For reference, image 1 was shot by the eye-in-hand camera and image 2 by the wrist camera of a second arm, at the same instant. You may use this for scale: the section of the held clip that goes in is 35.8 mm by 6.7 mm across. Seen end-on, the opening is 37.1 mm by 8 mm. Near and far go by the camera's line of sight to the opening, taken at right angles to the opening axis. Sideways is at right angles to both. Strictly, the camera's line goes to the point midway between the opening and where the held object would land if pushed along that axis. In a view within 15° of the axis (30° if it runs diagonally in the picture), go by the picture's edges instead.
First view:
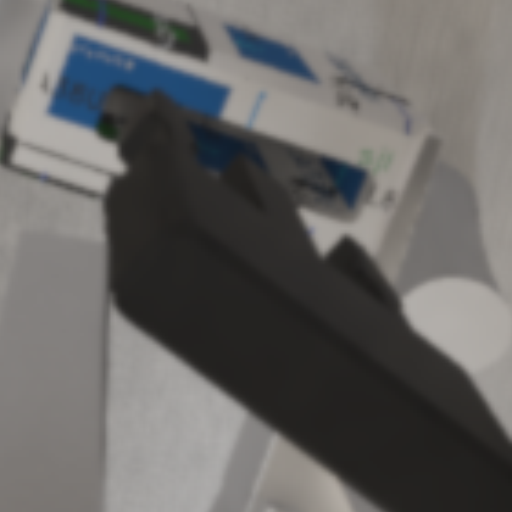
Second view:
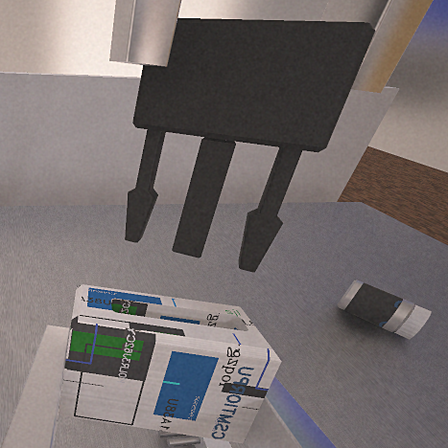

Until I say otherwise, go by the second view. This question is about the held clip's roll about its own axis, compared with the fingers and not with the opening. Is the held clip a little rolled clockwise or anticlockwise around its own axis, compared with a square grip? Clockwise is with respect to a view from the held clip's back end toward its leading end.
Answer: Clockwise
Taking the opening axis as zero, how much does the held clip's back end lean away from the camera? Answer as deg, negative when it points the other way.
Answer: 0.1
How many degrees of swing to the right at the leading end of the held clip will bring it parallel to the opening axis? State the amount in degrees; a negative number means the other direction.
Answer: 0.5
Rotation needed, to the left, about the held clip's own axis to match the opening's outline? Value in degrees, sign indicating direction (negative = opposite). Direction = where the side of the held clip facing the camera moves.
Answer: -19.0
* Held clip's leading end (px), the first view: [244, 189]
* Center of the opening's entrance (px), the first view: [234, 154]
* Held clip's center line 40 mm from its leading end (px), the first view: [312, 353]
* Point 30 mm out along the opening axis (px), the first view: [270, 243]
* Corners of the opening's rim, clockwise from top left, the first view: [112, 81], [378, 172], [355, 227], [91, 136]
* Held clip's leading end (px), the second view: [186, 251]
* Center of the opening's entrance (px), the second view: [177, 314]
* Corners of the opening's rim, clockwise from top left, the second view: [111, 297], [238, 315], [250, 331], [111, 311]
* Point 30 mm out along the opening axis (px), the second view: [207, 209]
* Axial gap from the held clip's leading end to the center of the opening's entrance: 18 mm
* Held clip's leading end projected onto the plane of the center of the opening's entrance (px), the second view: [170, 310]
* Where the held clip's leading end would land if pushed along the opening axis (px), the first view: [225, 142]
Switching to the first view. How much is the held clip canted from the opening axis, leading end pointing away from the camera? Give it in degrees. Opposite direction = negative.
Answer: -0.4
